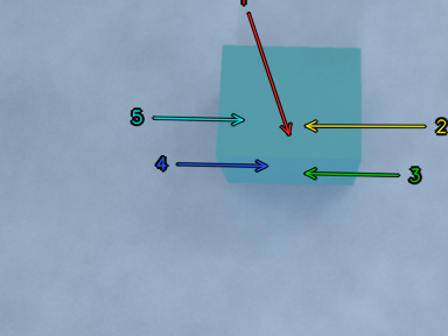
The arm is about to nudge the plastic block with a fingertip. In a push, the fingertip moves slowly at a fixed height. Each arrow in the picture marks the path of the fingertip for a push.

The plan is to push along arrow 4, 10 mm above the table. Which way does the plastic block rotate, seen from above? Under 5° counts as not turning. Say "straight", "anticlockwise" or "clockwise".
anticlockwise

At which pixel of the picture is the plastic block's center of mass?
(291, 118)
